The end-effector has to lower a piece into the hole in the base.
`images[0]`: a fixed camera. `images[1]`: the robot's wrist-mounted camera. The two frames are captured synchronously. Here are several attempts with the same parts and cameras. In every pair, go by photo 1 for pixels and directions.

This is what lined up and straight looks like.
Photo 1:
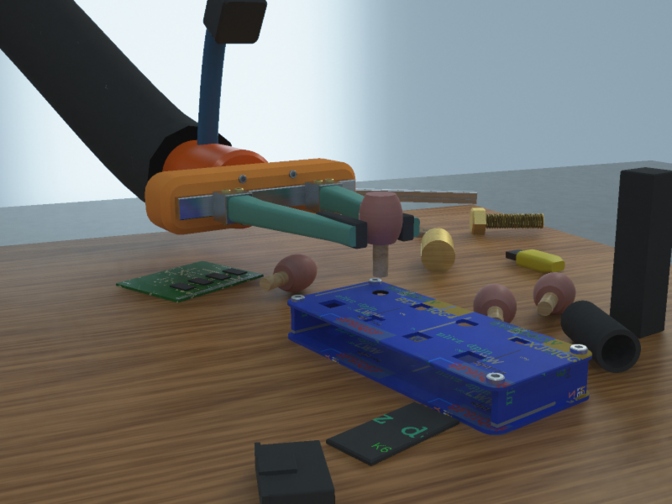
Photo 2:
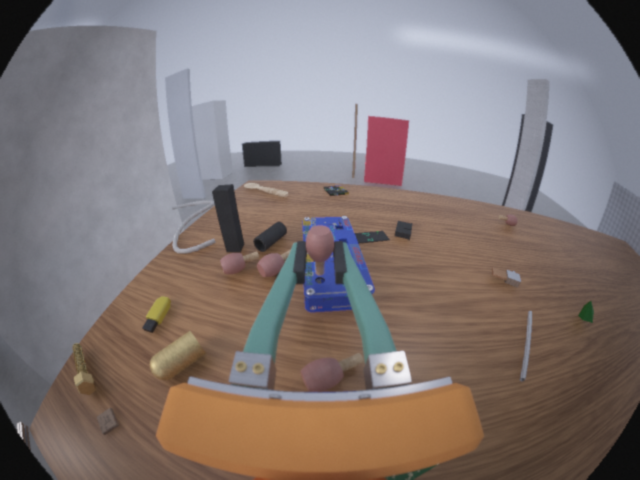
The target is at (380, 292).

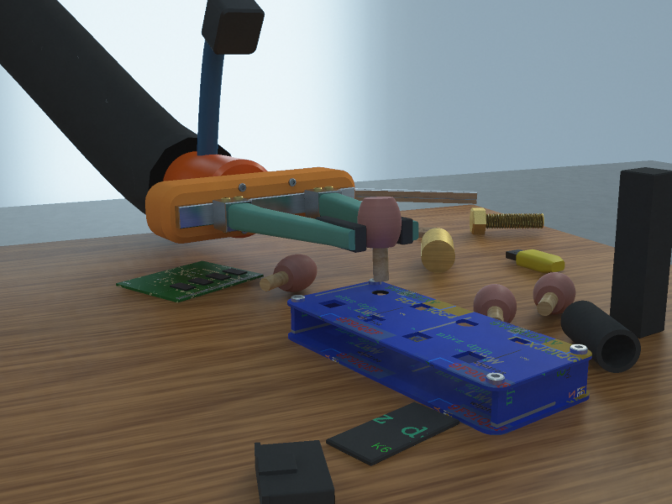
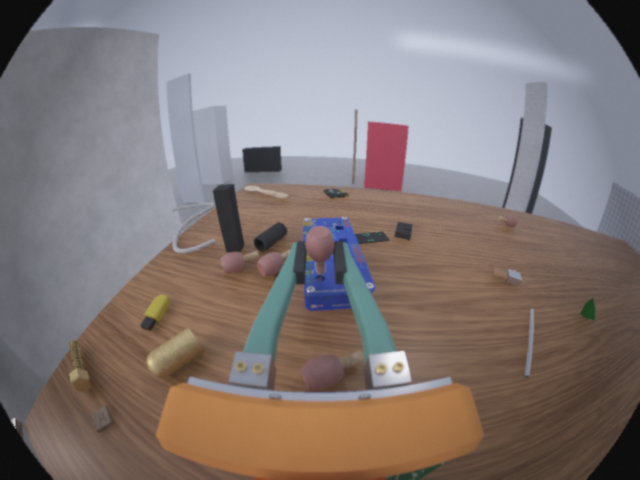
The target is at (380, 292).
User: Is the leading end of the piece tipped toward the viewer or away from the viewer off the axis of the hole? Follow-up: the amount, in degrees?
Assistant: Toward, 5 degrees

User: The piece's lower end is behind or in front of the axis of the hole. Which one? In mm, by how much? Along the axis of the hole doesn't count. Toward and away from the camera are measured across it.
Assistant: In front, 1 mm

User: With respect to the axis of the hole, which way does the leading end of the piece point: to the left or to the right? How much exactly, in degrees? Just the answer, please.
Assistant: Right, 2 degrees

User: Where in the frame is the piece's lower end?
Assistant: (381, 280)

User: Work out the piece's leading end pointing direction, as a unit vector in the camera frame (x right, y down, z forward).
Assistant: [0.04, 0.99, 0.14]

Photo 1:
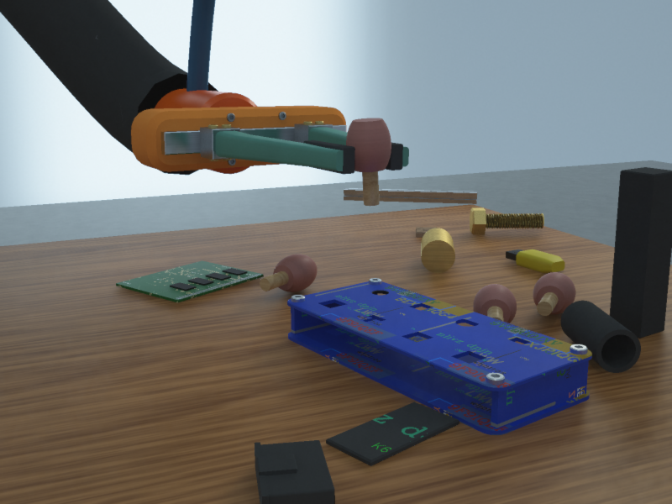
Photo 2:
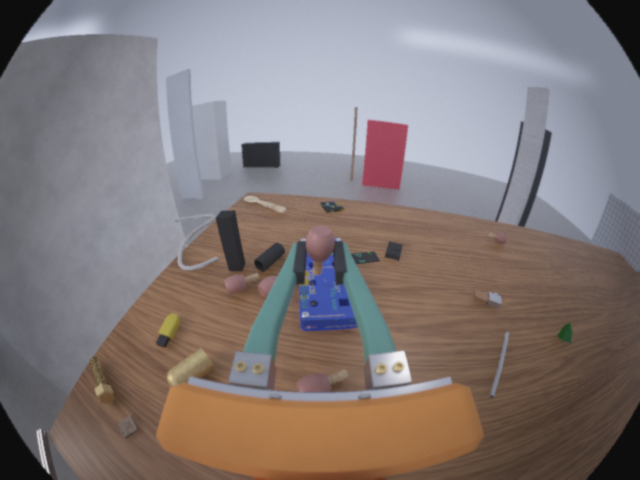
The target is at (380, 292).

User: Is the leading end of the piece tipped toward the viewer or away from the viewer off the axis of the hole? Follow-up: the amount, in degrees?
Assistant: Away, 2 degrees

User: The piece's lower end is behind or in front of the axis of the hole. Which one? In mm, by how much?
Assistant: Behind, 1 mm

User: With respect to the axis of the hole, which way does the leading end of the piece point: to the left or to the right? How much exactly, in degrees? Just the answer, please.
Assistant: Right, 3 degrees

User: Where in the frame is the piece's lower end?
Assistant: (371, 204)

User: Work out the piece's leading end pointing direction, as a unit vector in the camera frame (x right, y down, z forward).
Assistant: [0.06, 0.96, 0.27]

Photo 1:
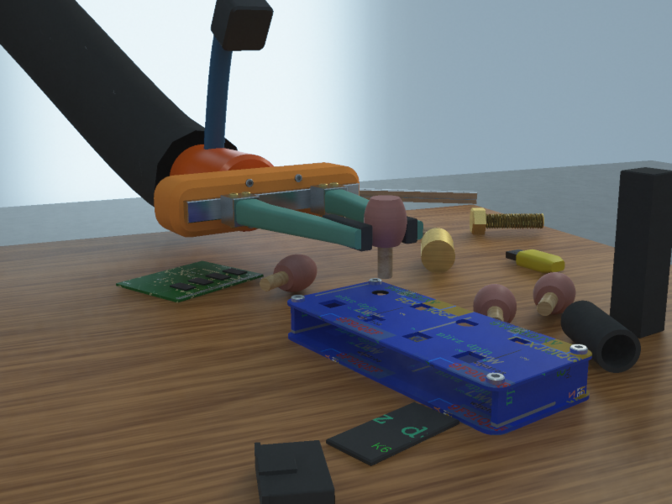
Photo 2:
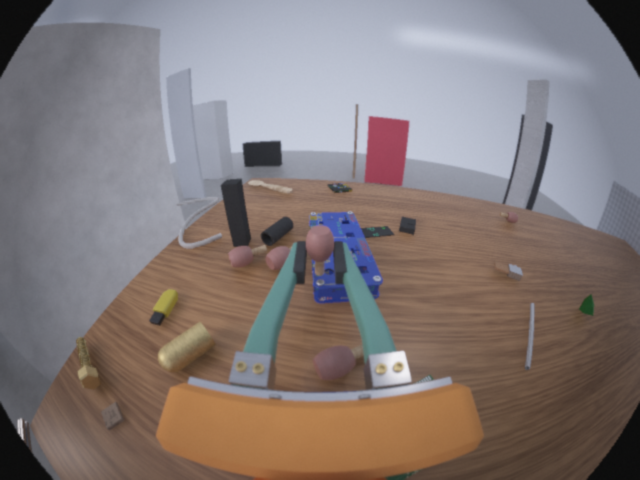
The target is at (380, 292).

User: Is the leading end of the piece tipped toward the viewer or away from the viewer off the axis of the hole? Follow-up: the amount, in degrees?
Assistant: Away, 1 degree

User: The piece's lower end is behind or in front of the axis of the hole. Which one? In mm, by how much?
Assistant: Behind, 11 mm

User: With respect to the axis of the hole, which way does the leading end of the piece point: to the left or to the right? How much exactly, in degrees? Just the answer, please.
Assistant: 0 degrees

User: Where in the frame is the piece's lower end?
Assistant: (384, 276)

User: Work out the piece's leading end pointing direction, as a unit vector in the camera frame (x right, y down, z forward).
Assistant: [0.01, 0.97, 0.25]

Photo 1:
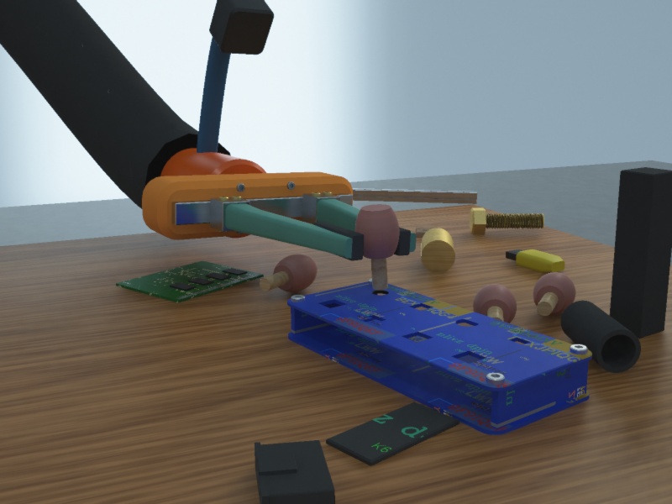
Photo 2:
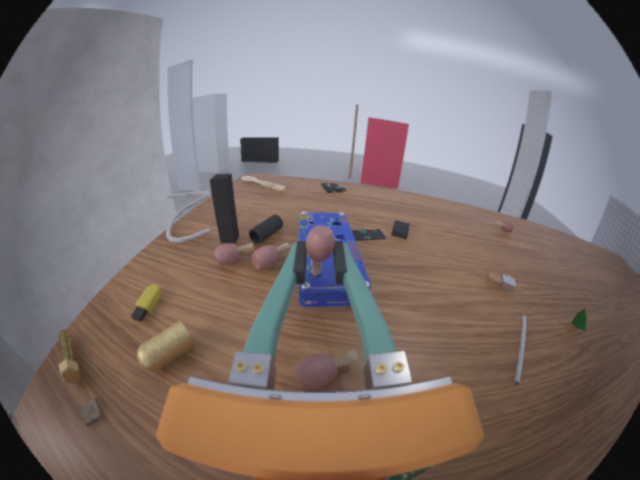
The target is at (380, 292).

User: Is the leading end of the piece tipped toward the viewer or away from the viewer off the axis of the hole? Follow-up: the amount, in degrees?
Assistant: Away, 2 degrees

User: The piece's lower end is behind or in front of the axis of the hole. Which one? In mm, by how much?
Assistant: 0 mm

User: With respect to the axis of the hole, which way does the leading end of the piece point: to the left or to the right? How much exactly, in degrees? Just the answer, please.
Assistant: Right, 3 degrees

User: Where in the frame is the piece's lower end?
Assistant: (380, 287)

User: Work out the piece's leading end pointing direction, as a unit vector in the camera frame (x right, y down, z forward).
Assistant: [0.07, 0.96, 0.27]
